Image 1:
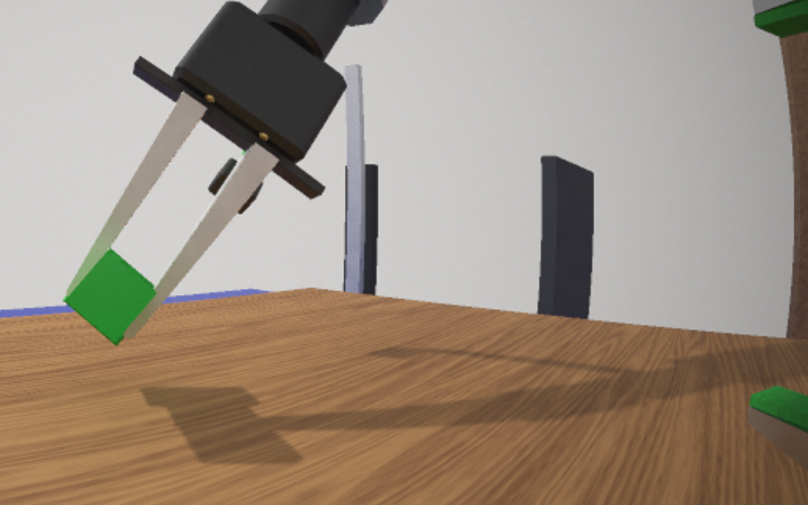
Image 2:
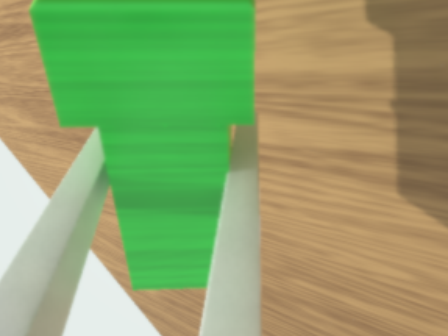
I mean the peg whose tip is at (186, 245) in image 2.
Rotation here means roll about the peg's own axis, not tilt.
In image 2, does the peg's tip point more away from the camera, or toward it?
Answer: away
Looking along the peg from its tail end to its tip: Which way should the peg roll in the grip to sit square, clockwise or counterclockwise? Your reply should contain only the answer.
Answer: clockwise
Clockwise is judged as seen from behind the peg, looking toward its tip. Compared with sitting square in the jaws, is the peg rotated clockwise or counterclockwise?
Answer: counterclockwise
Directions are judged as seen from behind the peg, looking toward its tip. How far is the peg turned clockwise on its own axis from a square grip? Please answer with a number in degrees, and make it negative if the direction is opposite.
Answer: -6
